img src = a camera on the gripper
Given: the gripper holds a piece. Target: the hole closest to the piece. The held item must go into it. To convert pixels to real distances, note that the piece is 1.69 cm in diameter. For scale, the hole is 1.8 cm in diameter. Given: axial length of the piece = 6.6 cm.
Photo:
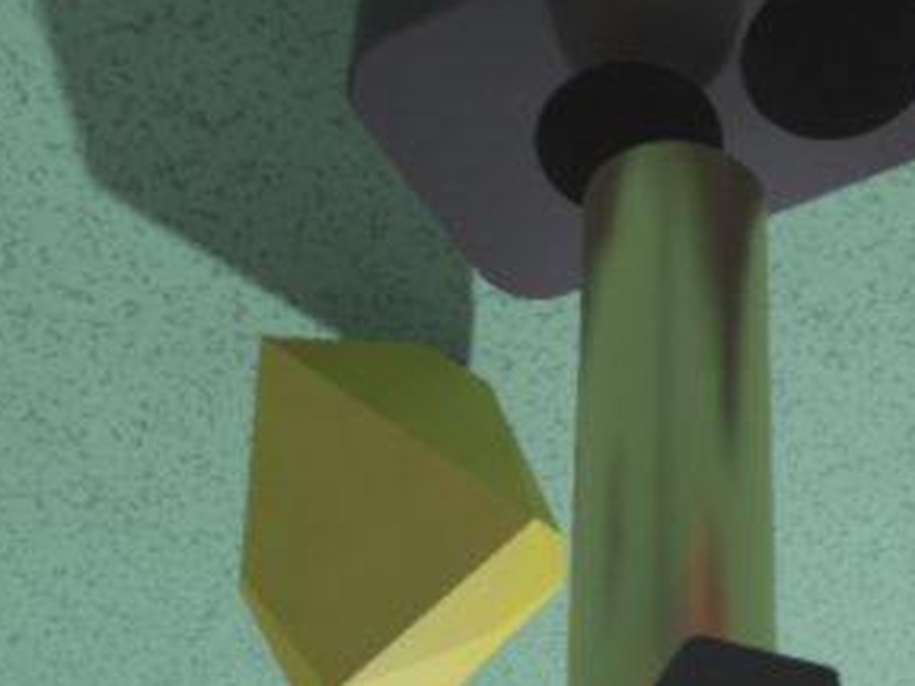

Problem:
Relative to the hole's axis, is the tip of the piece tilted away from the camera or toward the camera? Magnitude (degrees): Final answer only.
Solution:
Toward, 10 degrees
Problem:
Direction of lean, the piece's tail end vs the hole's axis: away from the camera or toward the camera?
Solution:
Away
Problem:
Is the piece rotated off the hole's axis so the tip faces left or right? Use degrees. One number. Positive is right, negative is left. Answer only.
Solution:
3
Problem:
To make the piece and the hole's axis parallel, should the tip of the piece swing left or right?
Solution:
Left
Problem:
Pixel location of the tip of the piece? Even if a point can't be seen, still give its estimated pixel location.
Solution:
(675, 206)
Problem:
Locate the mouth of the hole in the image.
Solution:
(629, 144)
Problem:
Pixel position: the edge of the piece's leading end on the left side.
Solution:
(584, 206)
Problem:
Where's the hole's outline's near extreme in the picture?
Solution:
(623, 60)
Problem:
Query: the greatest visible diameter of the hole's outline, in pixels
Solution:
188 px
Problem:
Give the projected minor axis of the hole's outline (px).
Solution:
157 px
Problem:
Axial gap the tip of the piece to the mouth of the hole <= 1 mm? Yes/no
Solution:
No
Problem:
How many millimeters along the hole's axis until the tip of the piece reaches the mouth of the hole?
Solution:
8 mm
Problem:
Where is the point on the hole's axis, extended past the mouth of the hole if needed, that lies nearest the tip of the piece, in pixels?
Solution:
(632, 203)
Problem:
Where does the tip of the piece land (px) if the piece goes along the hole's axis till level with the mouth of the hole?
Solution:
(671, 148)
